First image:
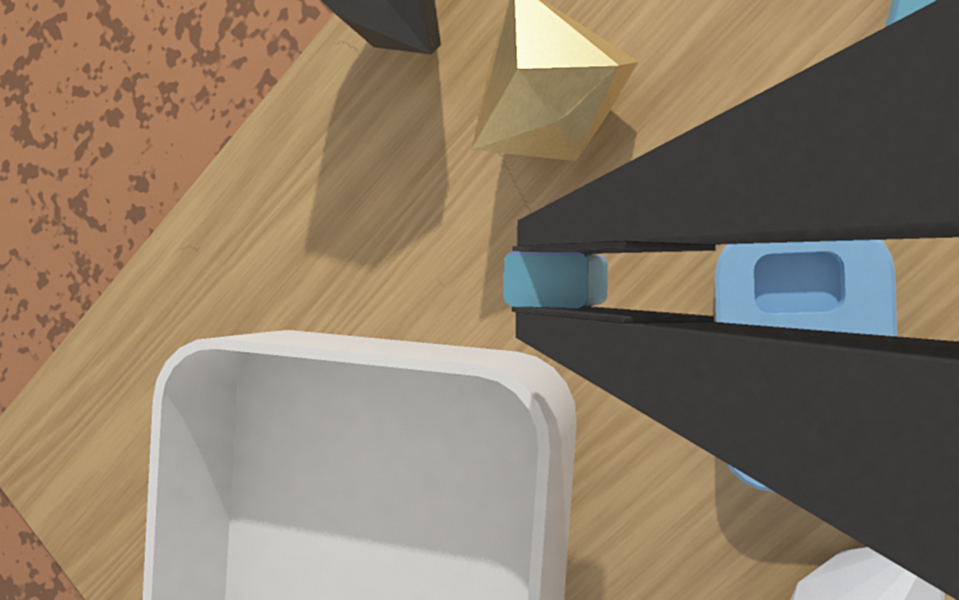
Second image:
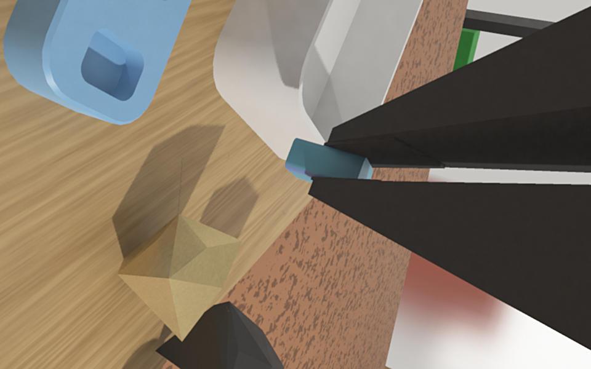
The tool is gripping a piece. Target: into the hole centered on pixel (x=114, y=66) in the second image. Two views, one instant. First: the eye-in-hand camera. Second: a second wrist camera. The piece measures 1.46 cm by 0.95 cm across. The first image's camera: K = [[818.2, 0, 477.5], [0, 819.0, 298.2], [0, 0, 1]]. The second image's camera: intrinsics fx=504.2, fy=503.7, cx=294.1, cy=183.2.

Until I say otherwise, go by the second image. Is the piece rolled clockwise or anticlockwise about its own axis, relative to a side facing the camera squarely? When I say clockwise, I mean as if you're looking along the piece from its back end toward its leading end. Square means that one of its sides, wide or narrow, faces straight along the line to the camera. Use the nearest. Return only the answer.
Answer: Clockwise

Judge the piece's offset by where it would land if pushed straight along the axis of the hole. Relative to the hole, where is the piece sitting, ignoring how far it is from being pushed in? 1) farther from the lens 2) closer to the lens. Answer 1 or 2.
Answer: 1

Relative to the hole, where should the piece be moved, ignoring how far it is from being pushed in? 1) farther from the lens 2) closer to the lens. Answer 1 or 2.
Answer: 2

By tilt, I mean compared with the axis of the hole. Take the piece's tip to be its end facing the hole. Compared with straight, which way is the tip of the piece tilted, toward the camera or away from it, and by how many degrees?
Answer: Toward the camera, 2°

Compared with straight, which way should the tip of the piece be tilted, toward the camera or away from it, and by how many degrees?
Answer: Away from the camera, 2°

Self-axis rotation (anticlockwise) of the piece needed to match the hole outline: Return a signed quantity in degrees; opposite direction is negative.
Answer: 3

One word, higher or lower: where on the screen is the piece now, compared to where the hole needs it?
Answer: lower

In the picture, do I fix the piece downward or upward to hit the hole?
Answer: Fix it upward in the picture.
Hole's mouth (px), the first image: (799, 282)
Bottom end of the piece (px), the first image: (570, 279)
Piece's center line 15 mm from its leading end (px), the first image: (553, 279)
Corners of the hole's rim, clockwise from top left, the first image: (753, 254), (844, 250), (846, 312), (755, 314)
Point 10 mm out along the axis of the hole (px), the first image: (803, 282)
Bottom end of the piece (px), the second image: (296, 158)
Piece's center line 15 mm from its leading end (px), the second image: (343, 172)
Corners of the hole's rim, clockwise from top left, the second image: (98, 22), (147, 57), (128, 105), (75, 76)
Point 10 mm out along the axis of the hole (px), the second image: (145, 74)
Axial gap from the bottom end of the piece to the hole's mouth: 34 mm
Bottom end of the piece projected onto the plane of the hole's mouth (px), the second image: (203, 130)
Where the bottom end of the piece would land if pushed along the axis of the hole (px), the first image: (595, 280)
